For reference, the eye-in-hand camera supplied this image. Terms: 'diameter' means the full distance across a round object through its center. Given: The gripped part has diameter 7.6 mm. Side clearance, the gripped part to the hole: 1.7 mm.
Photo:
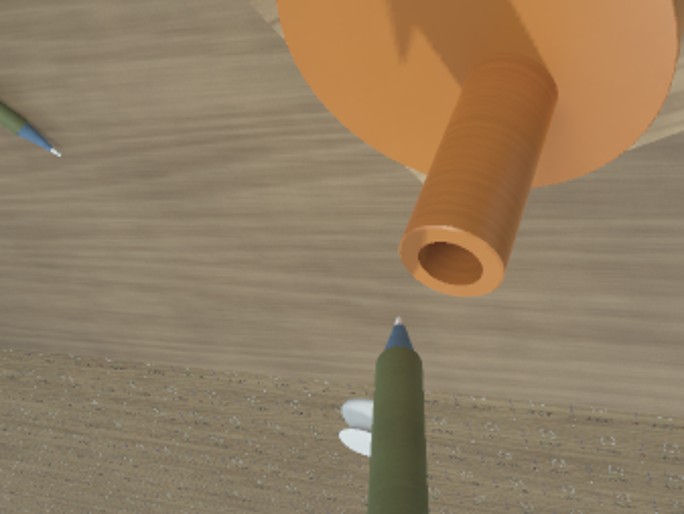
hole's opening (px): (450, 264)
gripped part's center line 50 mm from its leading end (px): (398, 487)
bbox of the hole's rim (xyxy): [418, 241, 482, 285]
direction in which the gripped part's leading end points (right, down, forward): [0.00, -0.40, 0.91]
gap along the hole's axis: 2.2 mm
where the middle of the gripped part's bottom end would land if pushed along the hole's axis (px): (403, 308)
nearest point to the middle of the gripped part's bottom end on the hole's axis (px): (446, 274)
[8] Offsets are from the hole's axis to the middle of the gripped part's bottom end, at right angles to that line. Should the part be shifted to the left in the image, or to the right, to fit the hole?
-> It should be shifted to the right.
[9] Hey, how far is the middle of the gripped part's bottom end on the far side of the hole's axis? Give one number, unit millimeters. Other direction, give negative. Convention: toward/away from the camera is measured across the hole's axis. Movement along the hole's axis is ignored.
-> 17.6
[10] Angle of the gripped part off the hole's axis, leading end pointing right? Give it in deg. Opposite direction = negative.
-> -9
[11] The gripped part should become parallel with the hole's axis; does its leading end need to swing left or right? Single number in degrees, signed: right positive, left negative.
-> 9
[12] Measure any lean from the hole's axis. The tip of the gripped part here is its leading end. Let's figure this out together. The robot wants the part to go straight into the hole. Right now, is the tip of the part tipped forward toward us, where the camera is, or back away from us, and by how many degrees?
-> Back away from us, 34 degrees.
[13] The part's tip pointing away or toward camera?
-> away
